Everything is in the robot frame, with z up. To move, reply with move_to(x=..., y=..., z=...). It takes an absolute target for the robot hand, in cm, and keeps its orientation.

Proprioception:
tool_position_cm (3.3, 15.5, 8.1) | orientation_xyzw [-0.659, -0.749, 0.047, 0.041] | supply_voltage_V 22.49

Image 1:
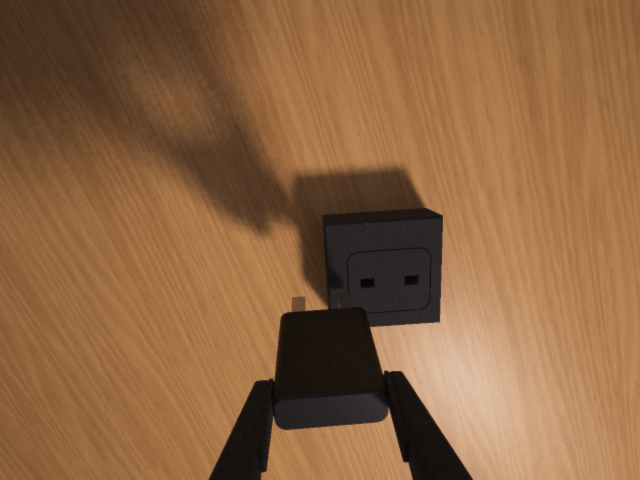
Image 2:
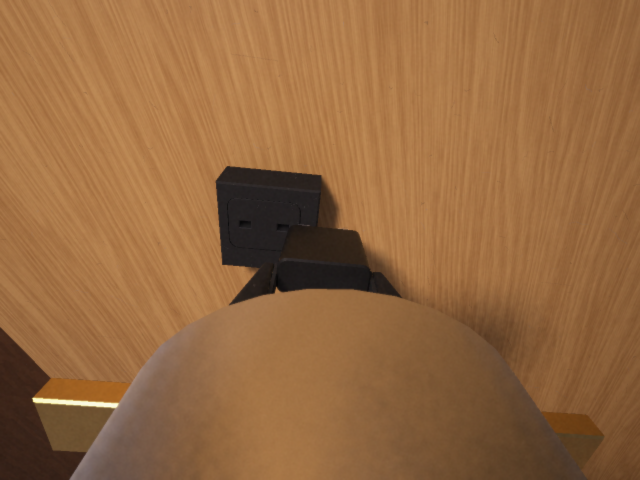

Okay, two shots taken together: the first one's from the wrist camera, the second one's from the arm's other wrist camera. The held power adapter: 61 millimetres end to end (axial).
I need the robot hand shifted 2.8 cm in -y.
move_to(x=3.3, y=12.7, z=8.1)
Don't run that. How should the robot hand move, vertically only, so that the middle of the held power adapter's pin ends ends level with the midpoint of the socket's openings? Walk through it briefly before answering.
Now at (3.3, 15.5, 8.1)
Move by (0.0, 0.0, -0.5)
x: 3.3 + 0.0 = 3.3
y: 15.5 + 0.0 = 15.5
z: 8.1 - 0.5 = 7.6
So: move_to(x=3.3, y=15.5, z=7.6)
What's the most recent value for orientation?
[-0.659, -0.749, 0.047, 0.041]
